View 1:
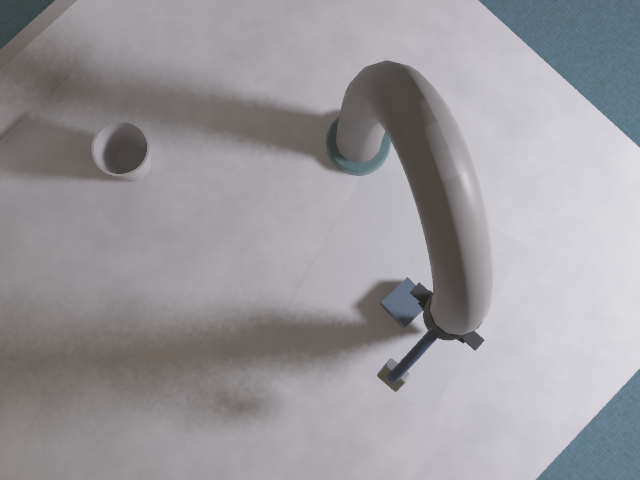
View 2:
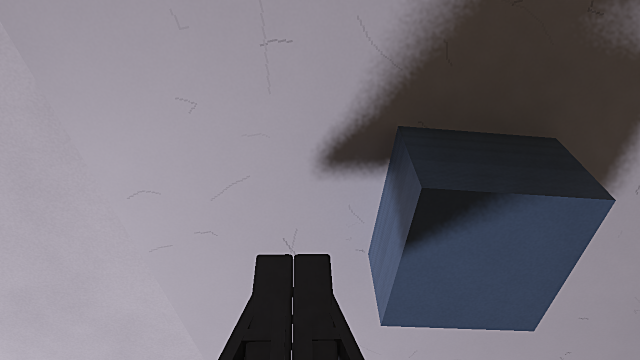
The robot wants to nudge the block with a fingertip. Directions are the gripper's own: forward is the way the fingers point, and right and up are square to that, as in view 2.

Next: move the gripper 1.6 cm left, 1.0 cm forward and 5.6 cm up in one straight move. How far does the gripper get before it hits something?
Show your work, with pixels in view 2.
Path of the gripper's tip: [293, 263] to [219, 49]
Height above the table: 2.2 cm to 1.1 cm
Nothing is in the way.
Answer: All the way
